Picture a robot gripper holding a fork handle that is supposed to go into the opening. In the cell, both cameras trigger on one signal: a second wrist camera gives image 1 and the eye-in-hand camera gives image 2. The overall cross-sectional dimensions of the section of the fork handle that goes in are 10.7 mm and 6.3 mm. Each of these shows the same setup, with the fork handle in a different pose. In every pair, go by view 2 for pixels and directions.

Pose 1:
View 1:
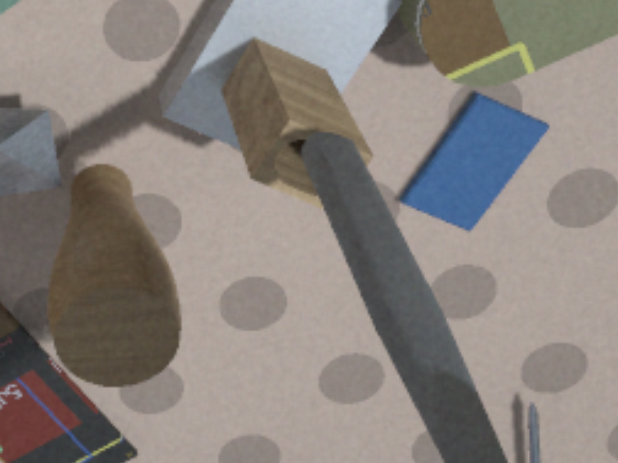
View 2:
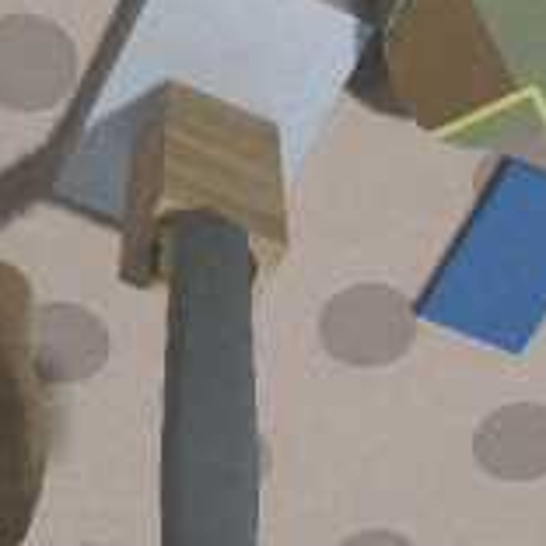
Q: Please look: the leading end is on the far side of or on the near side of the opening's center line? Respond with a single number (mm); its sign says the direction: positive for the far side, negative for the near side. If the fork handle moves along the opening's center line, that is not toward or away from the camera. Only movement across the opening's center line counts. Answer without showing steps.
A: -7.5
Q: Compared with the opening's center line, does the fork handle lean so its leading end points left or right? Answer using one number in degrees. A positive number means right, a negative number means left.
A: 0
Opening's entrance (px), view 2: (203, 264)
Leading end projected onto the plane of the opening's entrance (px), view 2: (209, 217)

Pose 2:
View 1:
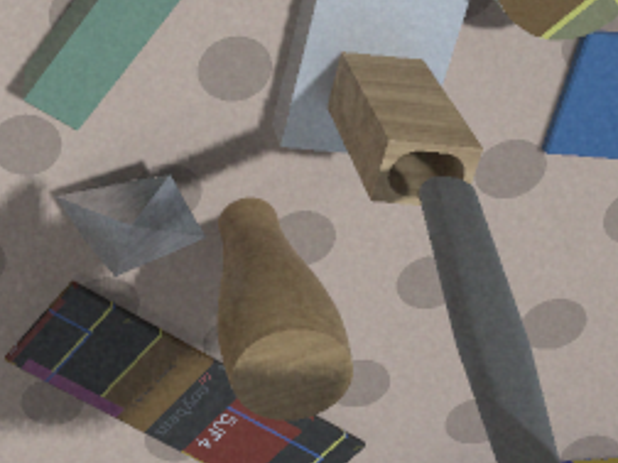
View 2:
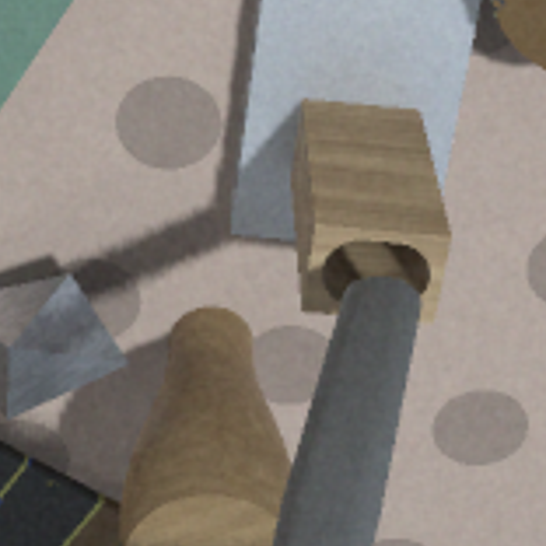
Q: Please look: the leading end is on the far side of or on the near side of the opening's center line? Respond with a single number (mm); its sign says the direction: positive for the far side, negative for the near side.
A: -3.1
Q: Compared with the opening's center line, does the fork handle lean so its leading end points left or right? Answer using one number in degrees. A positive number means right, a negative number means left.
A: 10
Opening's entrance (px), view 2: (375, 274)
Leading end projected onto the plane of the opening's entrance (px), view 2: (379, 255)

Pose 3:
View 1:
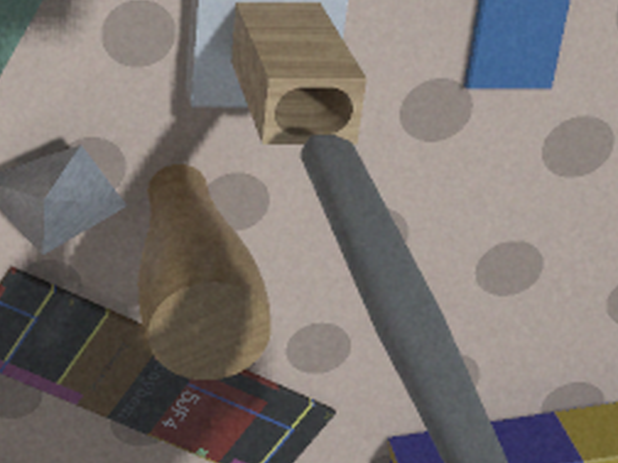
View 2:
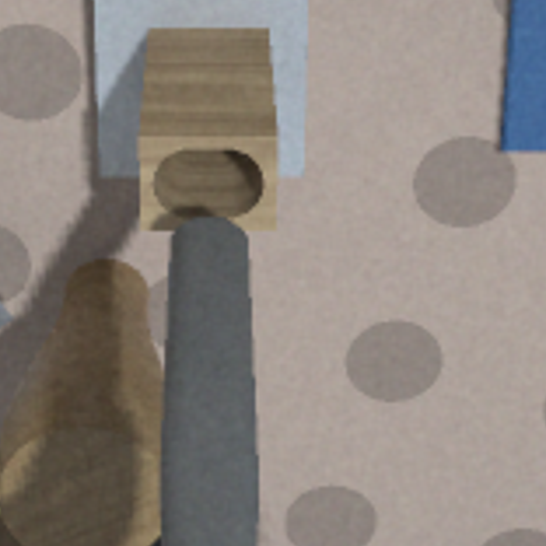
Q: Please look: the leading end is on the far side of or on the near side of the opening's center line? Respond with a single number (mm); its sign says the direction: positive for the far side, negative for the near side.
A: 2.3
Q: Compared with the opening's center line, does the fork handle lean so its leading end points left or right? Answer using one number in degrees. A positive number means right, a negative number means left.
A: 0
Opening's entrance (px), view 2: (208, 184)
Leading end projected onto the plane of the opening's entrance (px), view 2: (209, 198)

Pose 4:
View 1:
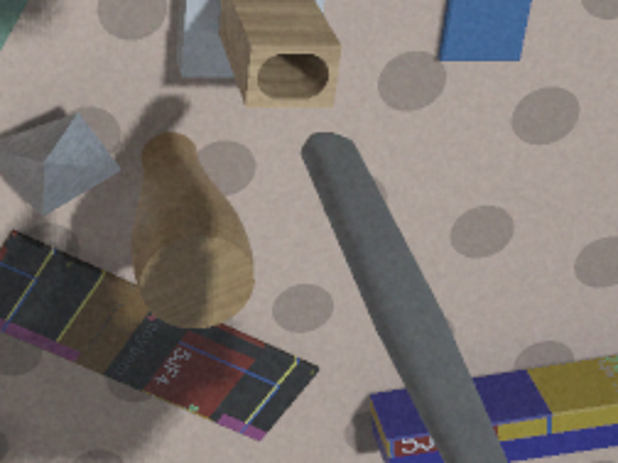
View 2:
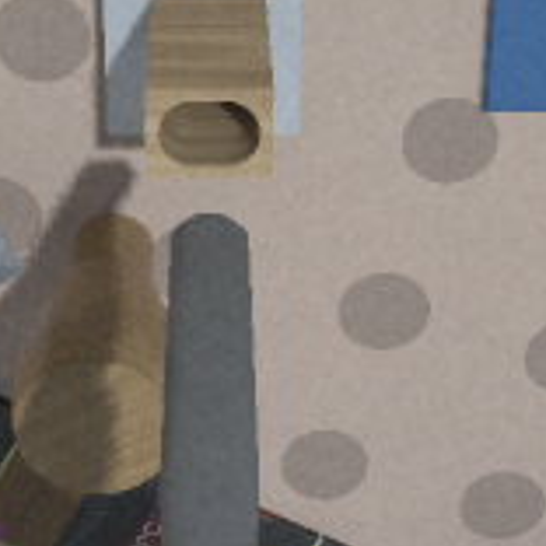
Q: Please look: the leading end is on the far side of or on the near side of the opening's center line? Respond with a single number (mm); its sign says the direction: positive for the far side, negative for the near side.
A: 0.0
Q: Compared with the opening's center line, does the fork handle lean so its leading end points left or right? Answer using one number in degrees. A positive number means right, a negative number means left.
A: 0
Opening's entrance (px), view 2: (209, 134)
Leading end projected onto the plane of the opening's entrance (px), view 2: (209, 134)

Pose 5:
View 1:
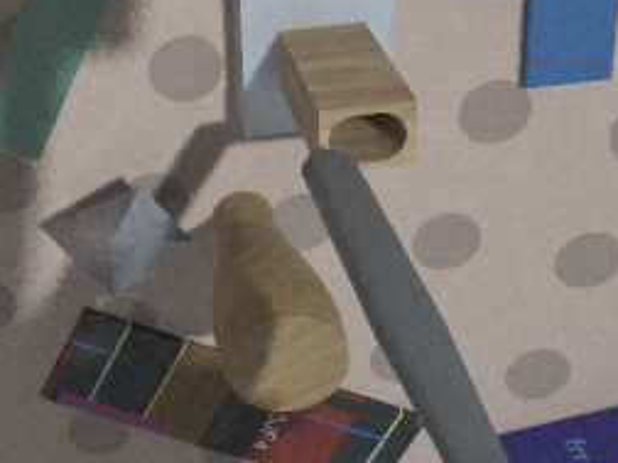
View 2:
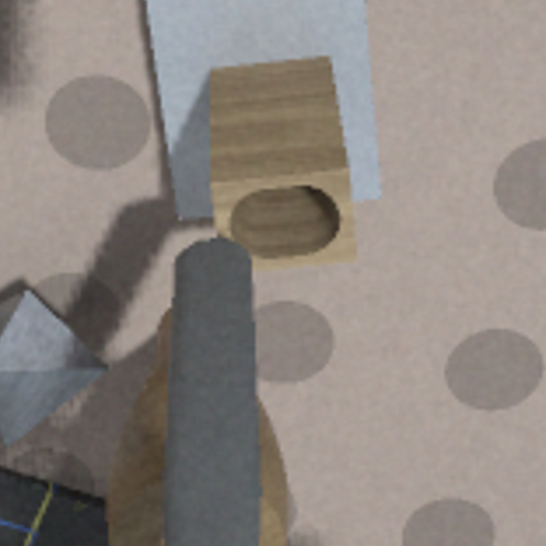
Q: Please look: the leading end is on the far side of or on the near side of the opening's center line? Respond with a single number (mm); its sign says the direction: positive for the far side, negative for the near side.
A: 0.6
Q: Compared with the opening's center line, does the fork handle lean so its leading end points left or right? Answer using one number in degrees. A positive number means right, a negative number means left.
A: 0
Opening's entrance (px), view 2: (284, 222)
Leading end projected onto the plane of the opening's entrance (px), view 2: (212, 229)

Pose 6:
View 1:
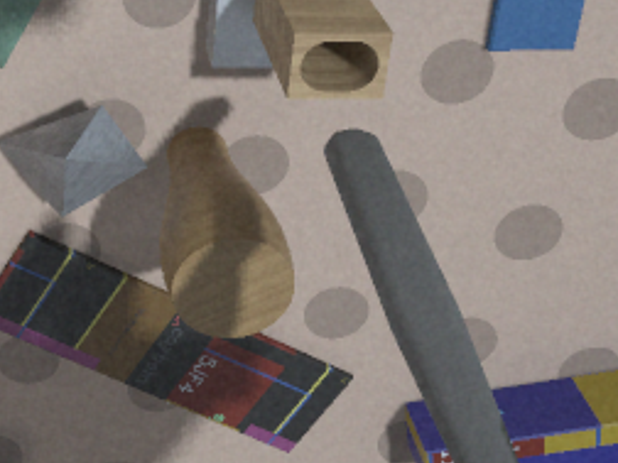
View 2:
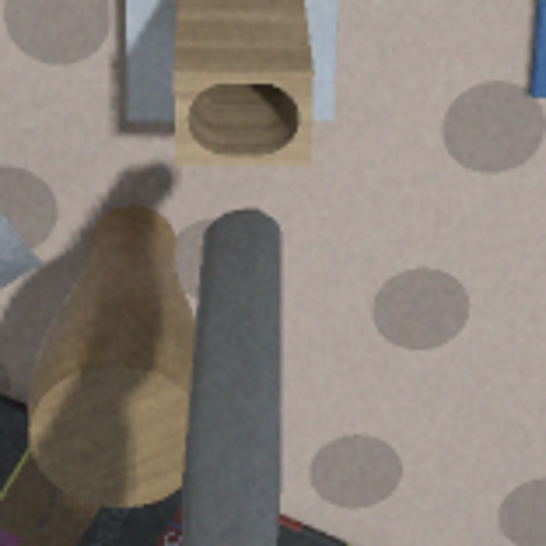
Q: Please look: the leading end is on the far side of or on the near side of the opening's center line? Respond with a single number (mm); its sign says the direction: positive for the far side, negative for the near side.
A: 9.7
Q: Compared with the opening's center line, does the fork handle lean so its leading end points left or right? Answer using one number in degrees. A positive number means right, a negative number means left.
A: 2
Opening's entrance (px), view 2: (243, 119)
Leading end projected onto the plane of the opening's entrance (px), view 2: (241, 180)
